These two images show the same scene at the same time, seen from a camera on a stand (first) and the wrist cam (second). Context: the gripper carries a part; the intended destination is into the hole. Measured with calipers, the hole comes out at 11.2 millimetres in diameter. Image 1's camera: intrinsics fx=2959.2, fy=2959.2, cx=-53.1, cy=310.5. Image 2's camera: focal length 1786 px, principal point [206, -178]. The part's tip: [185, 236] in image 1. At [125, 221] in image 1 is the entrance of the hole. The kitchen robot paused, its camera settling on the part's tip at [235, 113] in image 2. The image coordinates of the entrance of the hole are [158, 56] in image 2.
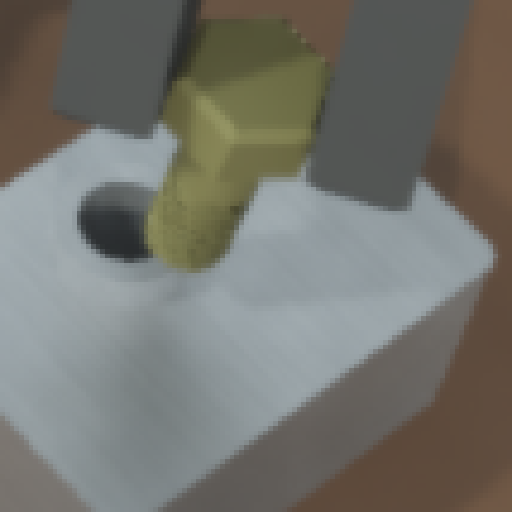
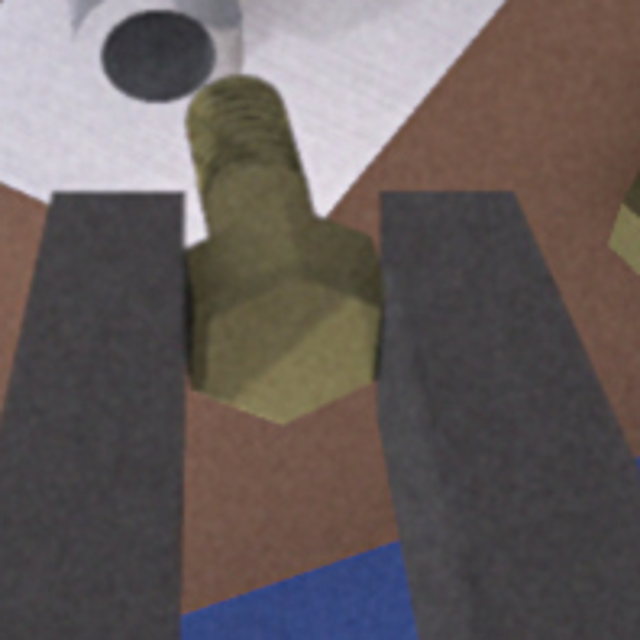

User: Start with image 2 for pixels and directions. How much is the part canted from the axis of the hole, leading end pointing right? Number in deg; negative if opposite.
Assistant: -6
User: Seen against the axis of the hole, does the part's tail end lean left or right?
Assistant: right
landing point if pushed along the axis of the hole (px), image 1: [179, 261]
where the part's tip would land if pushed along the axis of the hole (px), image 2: [232, 81]
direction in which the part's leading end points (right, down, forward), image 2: [-0.13, -0.47, 0.87]
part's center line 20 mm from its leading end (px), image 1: [232, 134]
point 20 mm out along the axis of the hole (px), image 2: [160, 194]
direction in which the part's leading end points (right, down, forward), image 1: [-0.18, 0.51, 0.84]
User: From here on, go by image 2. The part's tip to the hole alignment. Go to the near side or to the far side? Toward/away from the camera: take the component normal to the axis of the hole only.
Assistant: near side
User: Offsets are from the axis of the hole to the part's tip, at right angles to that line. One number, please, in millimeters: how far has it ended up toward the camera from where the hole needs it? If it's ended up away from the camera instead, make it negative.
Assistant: -3 mm
